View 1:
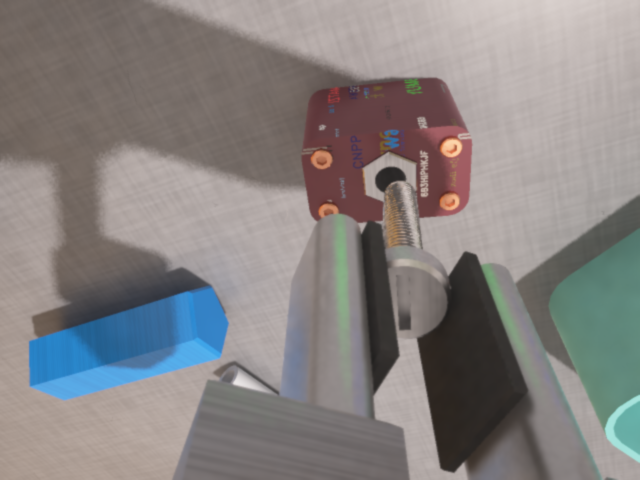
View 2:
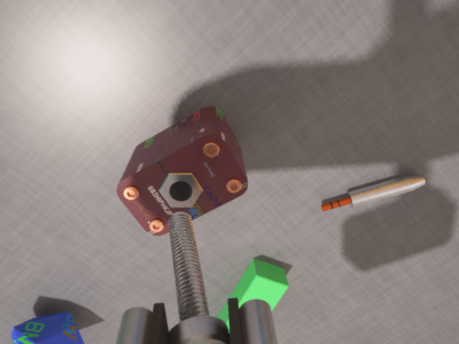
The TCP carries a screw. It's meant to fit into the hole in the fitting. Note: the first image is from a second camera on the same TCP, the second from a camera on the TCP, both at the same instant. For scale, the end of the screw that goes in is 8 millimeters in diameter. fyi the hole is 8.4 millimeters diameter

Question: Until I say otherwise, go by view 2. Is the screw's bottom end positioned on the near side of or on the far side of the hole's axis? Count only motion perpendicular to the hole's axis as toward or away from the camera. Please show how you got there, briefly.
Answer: View 2: tip at [179, 219], hole at [180, 191]
View 1: tip at [400, 195], hole at [390, 180]
Let g be the gap along the axis, d the offset away from view 2's camera, and s the offset to the right in view 2
s ≈ 0.9 mm
In view 2 it looks 9.5 mm out along the axis: 0.48 g + 0.88 d - 0.01 s = 9.5
In view 1 it looks 4.0 mm out along the axis: 0.51 g - 0.62 d - 0.59 s = 4.0
Solving: g = 13.2 mm, d = 3.6 mm
=> far side

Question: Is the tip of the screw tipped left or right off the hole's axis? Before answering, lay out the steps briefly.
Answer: Tip at [179, 219]
30 mm back along its center line: [190, 291]
If it were straight, that would be at [172, 282]
The difference has a component of 19.9 px right
At about 3.76 px/mm, that's 19.9 / 3.76 = 5.3 mm
Its tail end leans asin(5.3 / 30) = 10° that way, so its tip points left
=> left

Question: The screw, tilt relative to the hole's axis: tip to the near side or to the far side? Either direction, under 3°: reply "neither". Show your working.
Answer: Tip at [179, 219]
30 mm back along its center line: [190, 291]
If it were straight, that would be at [172, 282]
The difference has a component of 9.5 px to the far side
At about 2.89 px/mm, that's 9.5 / 2.89 = 3.3 mm
Its tail end leans asin(3.3 / 30) = 6° that way, so its tip points to the near side
=> near side

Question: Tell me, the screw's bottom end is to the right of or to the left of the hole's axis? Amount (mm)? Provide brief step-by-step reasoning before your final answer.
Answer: Tip at [179, 219], hole at [180, 191]
Gap along the axis ≈ 13.4 mm
Pushed straight in, it lands at [182, 200]
Its miss has a component of 2.6 px right
Scale that way ≈ 2.75 px/mm
Offset = 2.6 / 2.75 = 0.9 mm
=> 0.9 mm right

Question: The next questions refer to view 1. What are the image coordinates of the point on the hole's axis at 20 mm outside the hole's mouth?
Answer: [396, 222]

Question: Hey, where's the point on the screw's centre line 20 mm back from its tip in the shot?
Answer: [401, 229]

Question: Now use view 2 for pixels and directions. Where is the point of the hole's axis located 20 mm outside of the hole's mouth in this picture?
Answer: [176, 221]

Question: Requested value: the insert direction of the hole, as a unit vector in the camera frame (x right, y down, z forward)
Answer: [-0.05, -0.43, 0.90]

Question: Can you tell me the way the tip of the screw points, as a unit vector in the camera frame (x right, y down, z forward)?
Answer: [-0.21, -0.54, 0.81]

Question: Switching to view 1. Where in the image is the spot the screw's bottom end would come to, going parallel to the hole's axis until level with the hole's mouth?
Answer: [395, 168]

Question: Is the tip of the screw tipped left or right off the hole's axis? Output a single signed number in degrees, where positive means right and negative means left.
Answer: 3

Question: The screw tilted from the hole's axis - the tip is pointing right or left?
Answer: right

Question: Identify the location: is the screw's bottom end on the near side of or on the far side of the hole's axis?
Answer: near side
